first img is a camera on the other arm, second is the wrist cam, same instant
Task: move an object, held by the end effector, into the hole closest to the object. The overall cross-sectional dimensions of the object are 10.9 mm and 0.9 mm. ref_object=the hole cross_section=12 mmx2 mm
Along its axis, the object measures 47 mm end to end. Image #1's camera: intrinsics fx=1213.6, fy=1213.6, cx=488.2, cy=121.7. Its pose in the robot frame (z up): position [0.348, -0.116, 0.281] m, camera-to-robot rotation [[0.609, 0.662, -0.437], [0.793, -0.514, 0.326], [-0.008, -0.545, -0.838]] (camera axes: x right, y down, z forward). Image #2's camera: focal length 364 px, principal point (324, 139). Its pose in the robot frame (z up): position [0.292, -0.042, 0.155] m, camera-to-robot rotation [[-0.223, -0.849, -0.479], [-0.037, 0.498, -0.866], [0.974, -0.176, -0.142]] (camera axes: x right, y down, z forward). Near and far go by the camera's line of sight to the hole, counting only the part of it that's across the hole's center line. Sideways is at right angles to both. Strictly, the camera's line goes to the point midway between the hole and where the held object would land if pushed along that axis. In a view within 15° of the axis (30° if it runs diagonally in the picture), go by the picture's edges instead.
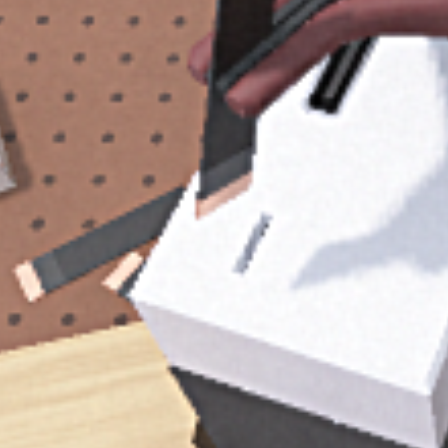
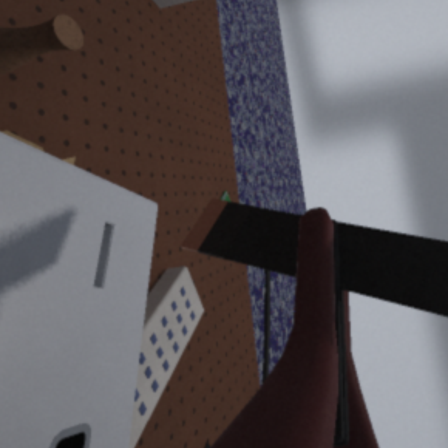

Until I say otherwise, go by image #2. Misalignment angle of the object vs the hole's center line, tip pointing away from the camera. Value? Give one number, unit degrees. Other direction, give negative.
+13
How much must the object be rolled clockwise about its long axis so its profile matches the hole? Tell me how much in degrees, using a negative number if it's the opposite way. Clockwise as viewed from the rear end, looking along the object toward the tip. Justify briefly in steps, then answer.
Across its tip, its midline runs from (181, 247) to (212, 199)
Matched to the hole, that would run from (187, 251) to (207, 195)
So it's rolled about 20° clockwise
Final answer: -20
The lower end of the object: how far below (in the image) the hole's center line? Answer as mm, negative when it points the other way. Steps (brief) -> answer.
Tip at (197, 222), hole at (104, 254)
Gap along the axis ≈ 19.5 mm
Pushed straight in, it lands at (107, 236)
Its miss has a component of 17.2 px up in the image
Scale that way ≈ 5.21 px/mm
Offset = 17.2 / 5.21 = 3.3 mm
Final answer: -3.3
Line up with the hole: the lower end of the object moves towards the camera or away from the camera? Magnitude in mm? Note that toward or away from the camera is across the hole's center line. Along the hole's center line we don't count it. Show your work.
Image #2: tip at (197, 222), hole at (104, 254)
Image #1: tip at (222, 203), hole at (253, 242)
Let g be the gap along the axis, d the offset away from image #2's camera, and s the offset downward in image #2
s ≈ -3.3 mm
In image #2 it looks 15.3 mm out along the axis: 0.76 g + 0.65 d + 0.02 s = 15.3
In image #1 it looks -2.2 mm across the axis (right is positive): -0.9 d + 0.44 s = -2.2
Solving: g = 19.5 mm, d = 0.8 mm
Final answer: 0.8 mm towards
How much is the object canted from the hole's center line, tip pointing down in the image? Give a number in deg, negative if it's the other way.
-17
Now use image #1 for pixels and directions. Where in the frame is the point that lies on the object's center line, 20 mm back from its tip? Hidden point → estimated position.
(234, 105)
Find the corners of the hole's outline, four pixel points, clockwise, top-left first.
(262, 211), (273, 215), (243, 275), (232, 271)
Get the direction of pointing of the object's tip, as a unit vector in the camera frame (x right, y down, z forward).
[-0.22, 0.74, 0.63]
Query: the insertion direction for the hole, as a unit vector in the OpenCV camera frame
[0.01, 0.55, 0.84]
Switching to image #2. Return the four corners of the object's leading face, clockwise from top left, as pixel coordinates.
(211, 198), (213, 200), (182, 248), (180, 246)
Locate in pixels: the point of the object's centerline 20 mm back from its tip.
(289, 242)
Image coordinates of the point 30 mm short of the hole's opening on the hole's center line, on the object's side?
(249, 232)
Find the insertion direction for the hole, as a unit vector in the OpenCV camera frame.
[-0.97, 0.18, 0.14]
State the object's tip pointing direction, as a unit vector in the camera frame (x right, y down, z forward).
[-0.91, -0.08, 0.40]
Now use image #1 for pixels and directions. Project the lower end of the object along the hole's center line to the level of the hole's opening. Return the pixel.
(245, 260)
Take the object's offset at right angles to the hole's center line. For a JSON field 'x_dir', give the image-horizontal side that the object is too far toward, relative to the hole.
left
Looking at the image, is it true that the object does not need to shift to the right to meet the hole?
No
